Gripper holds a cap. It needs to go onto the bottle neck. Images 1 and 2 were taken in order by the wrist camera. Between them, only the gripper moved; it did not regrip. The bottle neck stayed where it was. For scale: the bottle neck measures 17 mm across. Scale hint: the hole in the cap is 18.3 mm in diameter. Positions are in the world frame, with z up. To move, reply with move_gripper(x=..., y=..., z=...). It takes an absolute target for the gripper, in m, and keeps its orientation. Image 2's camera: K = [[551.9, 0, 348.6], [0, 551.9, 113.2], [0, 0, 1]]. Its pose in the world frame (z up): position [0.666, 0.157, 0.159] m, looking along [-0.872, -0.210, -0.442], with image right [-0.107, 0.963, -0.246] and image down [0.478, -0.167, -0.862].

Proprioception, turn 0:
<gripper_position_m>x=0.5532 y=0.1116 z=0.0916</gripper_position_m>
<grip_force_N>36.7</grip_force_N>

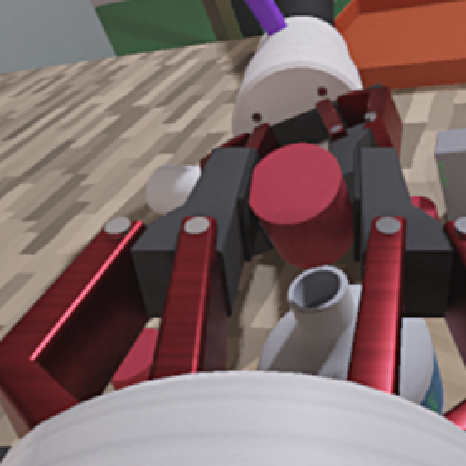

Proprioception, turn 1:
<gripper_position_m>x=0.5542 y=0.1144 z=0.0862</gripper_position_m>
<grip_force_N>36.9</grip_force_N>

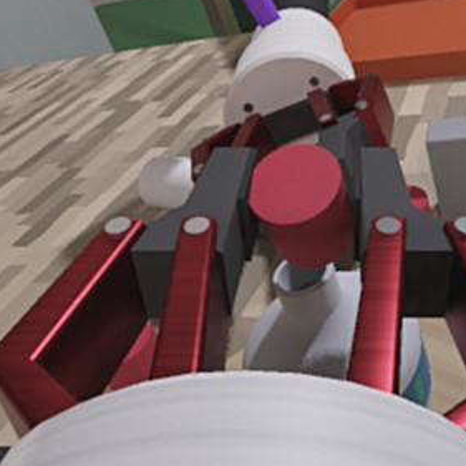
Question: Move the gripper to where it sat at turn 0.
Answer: move_gripper(x=0.5532, y=0.1116, z=0.0916)
